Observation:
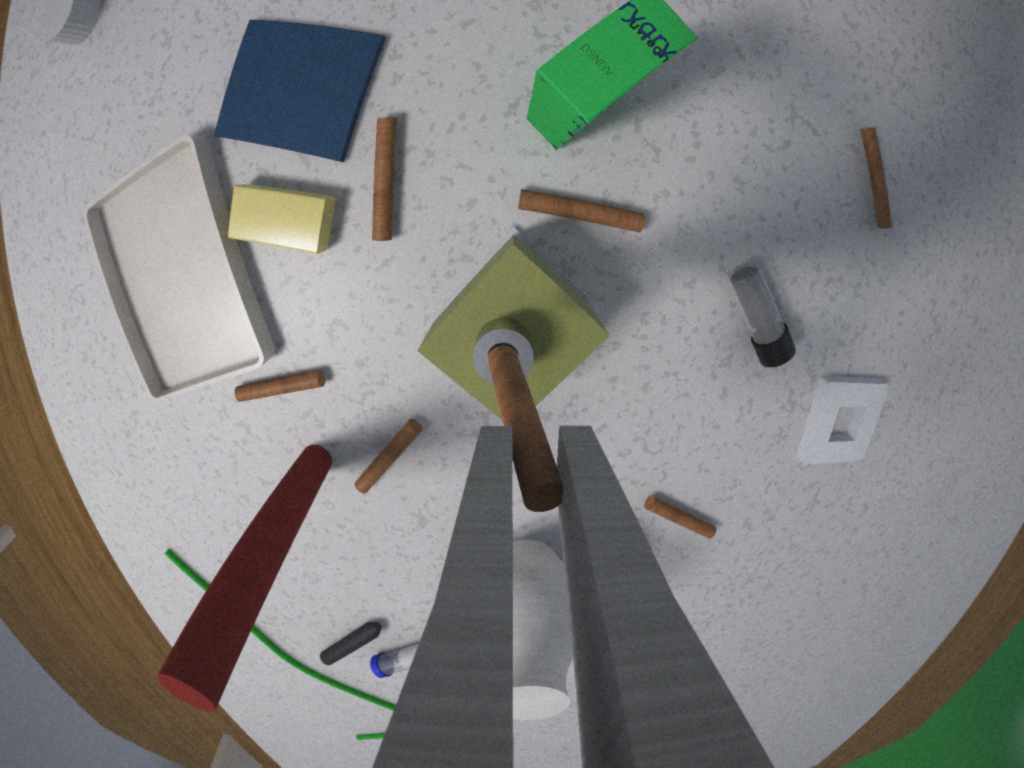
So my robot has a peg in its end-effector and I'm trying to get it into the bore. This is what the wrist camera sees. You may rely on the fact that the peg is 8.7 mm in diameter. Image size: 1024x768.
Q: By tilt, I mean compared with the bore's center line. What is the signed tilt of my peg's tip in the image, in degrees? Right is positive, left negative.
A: -10.7°
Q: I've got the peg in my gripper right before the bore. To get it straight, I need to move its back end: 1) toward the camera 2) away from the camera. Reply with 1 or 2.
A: 1
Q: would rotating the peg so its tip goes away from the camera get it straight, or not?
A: yes
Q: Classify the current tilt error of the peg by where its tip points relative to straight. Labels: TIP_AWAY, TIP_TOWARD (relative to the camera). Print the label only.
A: TIP_TOWARD
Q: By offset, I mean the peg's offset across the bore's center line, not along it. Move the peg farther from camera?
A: Yes
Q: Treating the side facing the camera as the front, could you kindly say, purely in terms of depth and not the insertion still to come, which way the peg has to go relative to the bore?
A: Toward the back
